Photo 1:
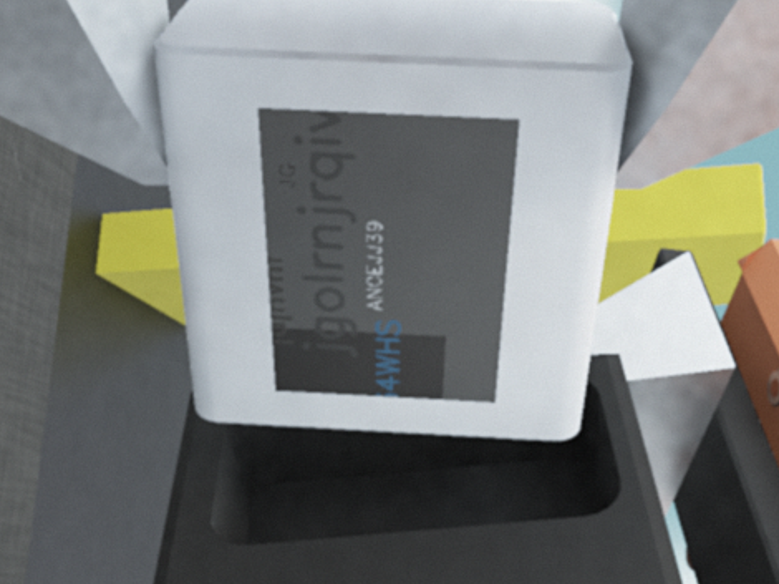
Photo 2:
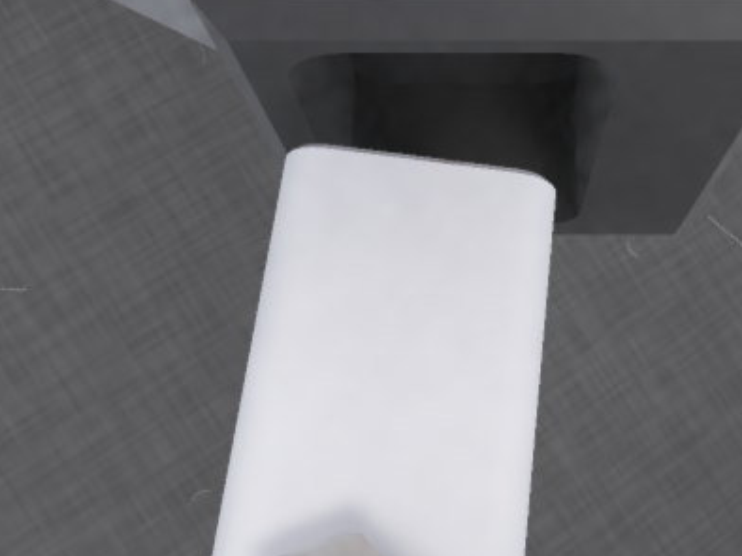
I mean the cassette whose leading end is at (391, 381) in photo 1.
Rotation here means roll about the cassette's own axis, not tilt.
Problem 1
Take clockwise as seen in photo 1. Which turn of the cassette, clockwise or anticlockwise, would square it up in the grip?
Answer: Anticlockwise

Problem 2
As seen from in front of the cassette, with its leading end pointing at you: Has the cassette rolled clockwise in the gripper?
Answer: No

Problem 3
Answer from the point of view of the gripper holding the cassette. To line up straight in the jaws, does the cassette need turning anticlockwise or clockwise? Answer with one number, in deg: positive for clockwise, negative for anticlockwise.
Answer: -5

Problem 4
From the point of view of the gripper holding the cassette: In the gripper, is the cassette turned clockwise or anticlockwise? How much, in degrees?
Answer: Clockwise, 5°
